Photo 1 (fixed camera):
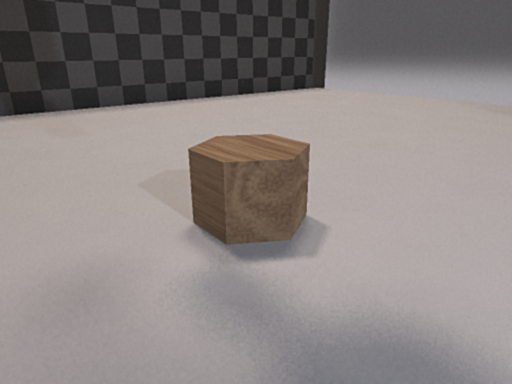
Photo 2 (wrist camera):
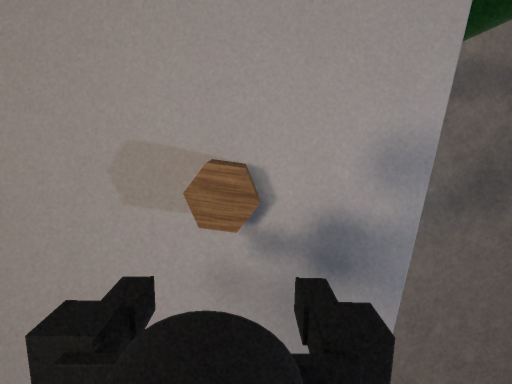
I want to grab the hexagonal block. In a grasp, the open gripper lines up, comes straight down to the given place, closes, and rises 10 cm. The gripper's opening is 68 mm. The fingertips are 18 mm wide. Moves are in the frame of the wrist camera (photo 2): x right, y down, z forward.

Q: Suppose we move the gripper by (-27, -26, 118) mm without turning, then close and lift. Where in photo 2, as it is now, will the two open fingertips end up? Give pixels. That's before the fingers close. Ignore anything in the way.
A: (168, 218) and (246, 219)

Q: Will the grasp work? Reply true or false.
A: false

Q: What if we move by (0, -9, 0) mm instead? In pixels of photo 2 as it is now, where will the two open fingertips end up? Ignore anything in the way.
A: (155, 273) and (294, 274)

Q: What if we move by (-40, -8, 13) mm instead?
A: (87, 269) and (216, 270)

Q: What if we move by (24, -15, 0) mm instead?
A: (204, 260) and (343, 262)

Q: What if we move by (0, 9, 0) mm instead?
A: (155, 311) and (294, 312)
